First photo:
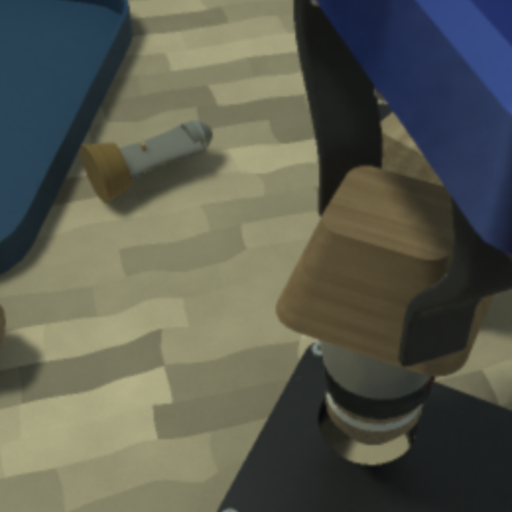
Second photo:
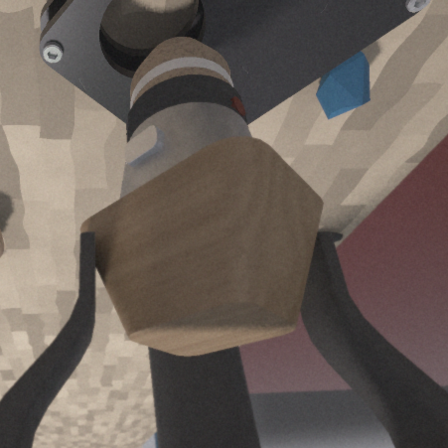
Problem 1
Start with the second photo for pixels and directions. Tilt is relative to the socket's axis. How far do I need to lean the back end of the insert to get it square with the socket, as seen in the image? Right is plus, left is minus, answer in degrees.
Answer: 3°

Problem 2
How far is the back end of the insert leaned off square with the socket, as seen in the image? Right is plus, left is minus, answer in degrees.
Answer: -3°

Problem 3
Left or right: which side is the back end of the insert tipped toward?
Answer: Left

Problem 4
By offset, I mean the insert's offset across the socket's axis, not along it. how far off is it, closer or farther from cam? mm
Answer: farther, 5 mm

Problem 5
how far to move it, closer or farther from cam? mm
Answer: closer, 5 mm

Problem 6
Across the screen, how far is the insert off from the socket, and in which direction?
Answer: 6 mm to the right

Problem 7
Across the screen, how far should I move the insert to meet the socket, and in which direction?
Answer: 6 mm to the left

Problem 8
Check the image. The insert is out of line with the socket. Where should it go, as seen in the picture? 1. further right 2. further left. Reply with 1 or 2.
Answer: 2
